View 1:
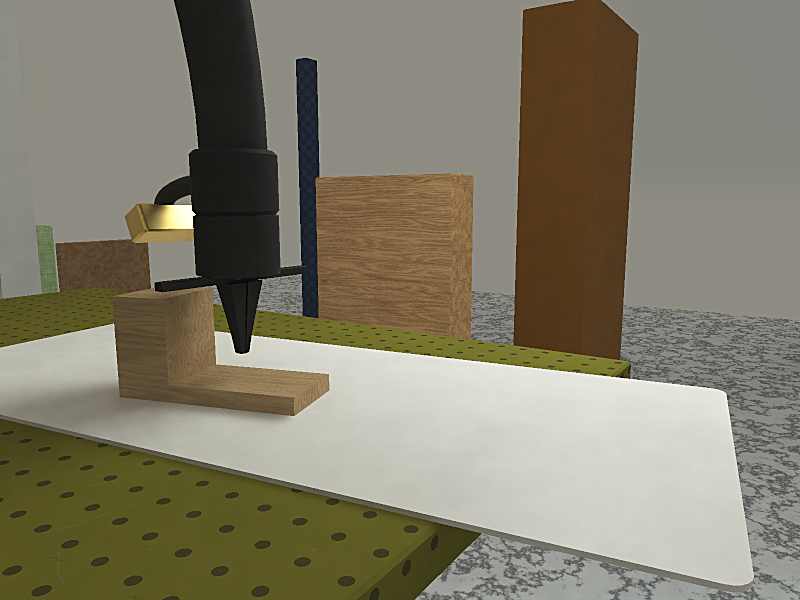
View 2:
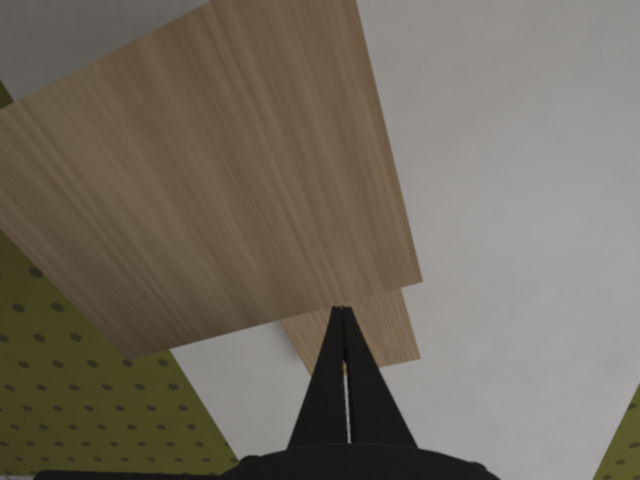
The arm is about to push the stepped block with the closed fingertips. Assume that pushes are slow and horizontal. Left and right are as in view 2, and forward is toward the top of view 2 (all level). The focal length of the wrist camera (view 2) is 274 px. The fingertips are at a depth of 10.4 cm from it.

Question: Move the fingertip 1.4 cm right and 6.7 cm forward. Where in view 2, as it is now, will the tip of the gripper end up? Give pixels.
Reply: (401, 121)

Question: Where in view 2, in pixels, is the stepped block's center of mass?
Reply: (288, 218)

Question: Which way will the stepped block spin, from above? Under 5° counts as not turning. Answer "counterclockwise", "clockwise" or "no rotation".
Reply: counterclockwise

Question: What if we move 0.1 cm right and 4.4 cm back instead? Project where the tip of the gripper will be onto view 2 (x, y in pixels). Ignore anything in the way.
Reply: (340, 387)

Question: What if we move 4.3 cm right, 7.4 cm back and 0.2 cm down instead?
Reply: (422, 425)

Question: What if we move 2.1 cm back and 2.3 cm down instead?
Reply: (337, 312)

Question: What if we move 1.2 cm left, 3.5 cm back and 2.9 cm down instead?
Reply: (313, 324)

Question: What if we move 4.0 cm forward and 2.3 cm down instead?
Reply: (342, 192)

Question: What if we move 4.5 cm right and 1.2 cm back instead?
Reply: (455, 337)
